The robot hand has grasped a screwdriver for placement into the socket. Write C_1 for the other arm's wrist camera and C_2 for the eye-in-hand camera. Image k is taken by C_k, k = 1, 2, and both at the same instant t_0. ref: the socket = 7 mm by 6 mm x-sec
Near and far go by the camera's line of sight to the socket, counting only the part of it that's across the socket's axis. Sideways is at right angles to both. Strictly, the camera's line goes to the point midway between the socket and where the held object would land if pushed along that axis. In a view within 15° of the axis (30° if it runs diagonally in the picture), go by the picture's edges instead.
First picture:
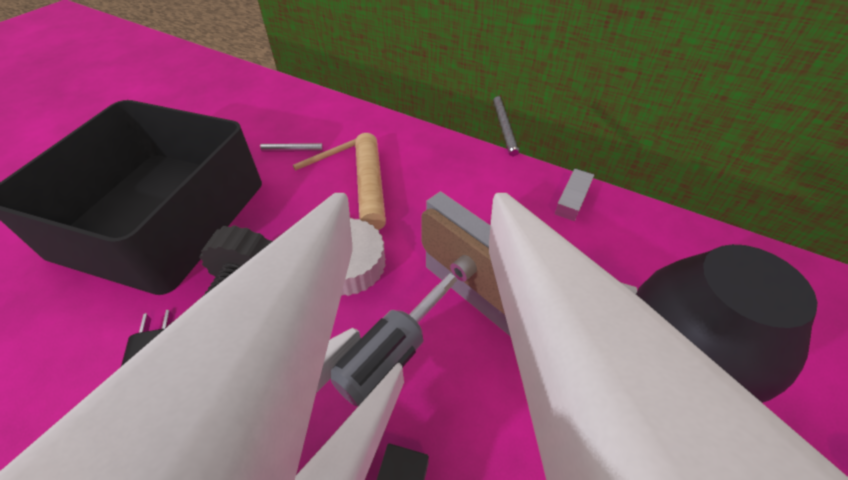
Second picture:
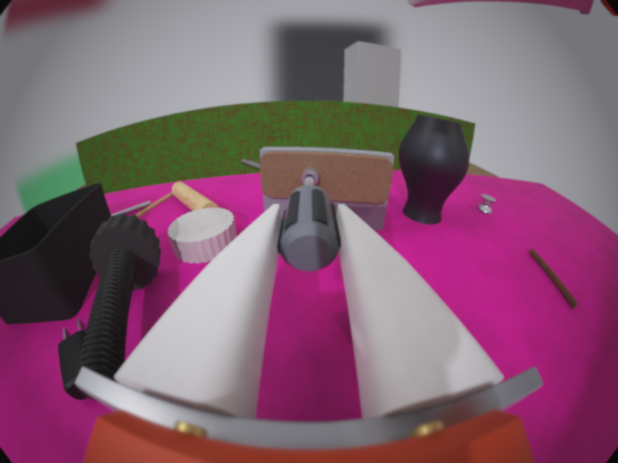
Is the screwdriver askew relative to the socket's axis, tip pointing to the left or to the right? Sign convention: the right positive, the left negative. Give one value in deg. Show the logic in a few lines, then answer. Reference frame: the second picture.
Tip at x=309, y=180
50 mm back along its center line: x=309, y=215
If it were straight, that would be at x=296, y=214
The difference has a component of 12.0 px to the right
At about 2.09 px/mm, that's 12.0 / 2.09 = 5.7 mm
Its back end leans asin(5.7 / 50) = 7° that way, so its tip points to the left
So: -7

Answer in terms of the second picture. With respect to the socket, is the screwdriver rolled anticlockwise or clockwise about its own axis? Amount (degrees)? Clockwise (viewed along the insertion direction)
Can't tell exactly from this view: probably between 17° clockwise and 11° anticlockwise. A closer look or another angle would help.
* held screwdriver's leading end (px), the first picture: x=452, y=277
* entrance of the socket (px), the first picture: x=458, y=272
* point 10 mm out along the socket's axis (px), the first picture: x=445, y=283
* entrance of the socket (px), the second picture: x=309, y=178
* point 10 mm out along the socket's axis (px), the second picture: x=307, y=183
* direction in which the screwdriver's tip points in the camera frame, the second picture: [0.00, -0.53, 0.85]
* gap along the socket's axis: 4.5 mm
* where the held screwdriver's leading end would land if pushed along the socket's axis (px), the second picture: x=309, y=178
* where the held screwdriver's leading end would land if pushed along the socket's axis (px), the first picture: x=458, y=272

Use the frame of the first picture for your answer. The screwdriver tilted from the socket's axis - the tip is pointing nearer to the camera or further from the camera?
further
